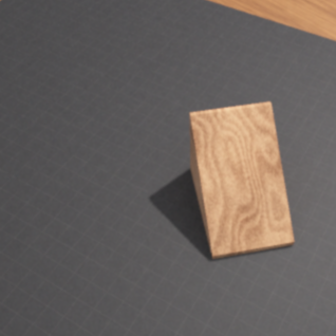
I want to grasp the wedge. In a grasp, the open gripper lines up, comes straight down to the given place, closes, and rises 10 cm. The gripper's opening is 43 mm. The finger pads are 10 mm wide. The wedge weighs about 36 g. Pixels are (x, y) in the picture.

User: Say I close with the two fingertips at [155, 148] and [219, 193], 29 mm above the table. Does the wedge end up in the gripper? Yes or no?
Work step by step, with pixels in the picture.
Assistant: Way in: clear.
Between the pads: nothing. They close 2 mm to the side of it.
Answer: No
